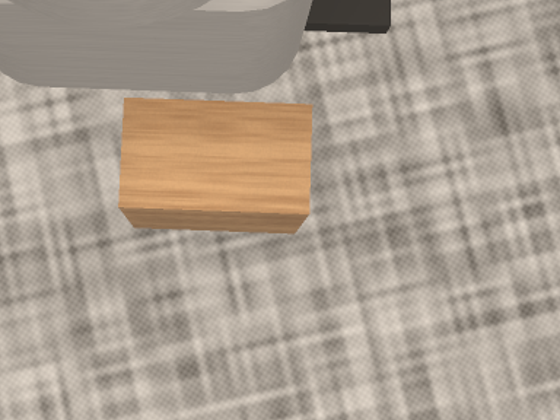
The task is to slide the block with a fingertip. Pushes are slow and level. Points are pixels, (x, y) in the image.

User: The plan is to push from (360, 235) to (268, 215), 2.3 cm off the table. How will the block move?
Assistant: It slides, and turns clockwise by about 15° (seen from above).
